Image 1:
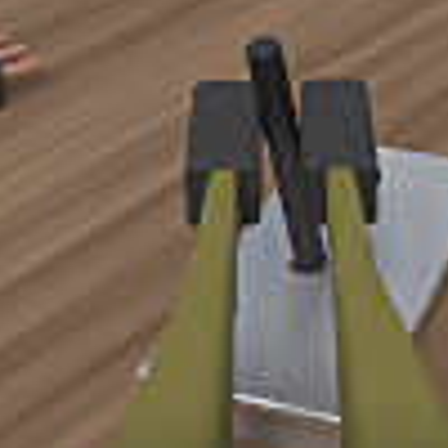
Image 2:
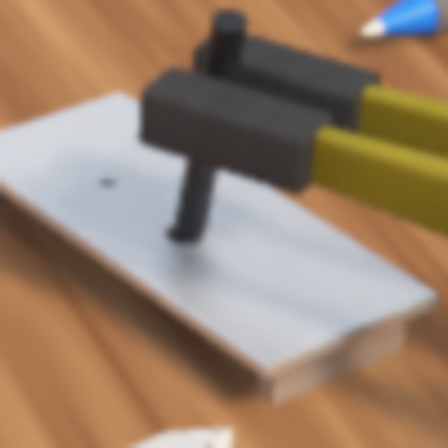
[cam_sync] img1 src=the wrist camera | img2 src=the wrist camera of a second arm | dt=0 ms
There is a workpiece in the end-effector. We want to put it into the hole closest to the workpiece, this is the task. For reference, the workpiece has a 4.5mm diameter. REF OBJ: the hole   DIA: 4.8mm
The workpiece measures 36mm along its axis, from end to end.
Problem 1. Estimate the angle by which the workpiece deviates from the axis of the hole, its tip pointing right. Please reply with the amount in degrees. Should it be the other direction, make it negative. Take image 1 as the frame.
9
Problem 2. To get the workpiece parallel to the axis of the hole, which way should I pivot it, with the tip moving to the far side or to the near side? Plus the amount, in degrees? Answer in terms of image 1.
10 degrees to the near side
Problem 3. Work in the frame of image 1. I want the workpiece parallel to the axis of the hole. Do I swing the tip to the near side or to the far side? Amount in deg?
10 degrees to the near side
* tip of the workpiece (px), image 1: x=311, y=261
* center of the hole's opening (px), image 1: x=306, y=263
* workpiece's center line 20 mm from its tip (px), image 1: x=285, y=148
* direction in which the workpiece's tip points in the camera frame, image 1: [0.18, 0.78, 0.60]
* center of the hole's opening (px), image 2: x=184, y=234
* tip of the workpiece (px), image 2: x=189, y=228
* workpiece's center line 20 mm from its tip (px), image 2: x=211, y=116
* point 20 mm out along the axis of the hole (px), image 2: x=195, y=101
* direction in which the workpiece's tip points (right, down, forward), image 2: [-0.11, 0.68, 0.72]
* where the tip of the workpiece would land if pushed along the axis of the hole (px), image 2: x=189, y=233
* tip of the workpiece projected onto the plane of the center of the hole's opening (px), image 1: x=311, y=265
